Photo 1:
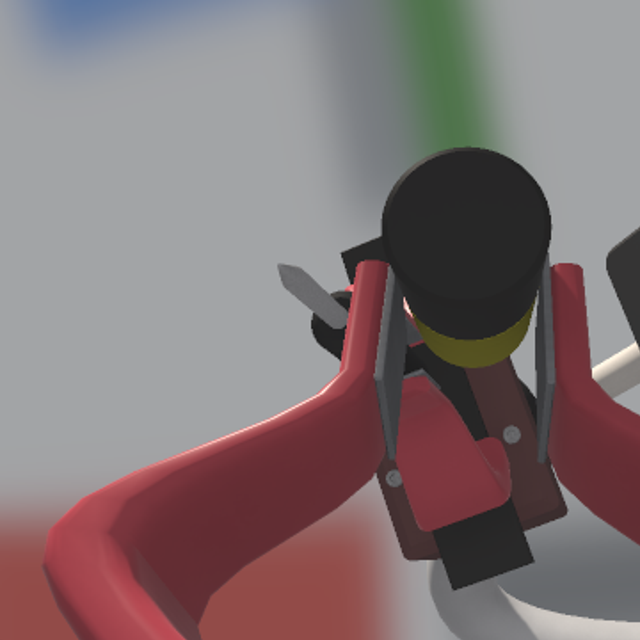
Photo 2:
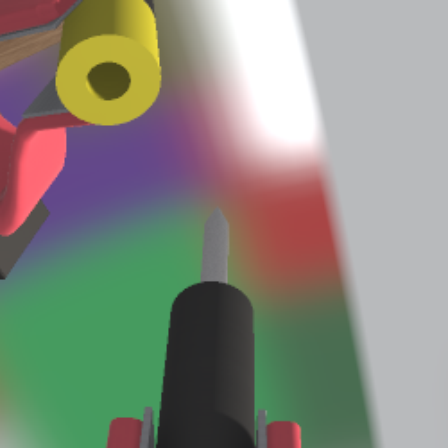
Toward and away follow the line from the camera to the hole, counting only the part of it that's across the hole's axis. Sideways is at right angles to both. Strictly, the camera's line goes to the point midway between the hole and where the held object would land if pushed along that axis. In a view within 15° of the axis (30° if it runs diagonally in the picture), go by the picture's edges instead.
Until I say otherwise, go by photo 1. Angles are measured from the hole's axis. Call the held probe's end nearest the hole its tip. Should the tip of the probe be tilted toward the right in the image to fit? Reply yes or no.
yes
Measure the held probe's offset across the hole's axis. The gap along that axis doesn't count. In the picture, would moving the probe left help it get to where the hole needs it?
No
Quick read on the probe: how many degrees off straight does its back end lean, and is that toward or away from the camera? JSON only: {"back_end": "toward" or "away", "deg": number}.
{"back_end": "toward", "deg": 8}
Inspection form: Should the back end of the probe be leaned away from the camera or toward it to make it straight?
The back end should be leaned 8° away from the camera.
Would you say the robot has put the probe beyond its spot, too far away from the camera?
Yes
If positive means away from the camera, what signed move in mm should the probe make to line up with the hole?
-21.9 mm
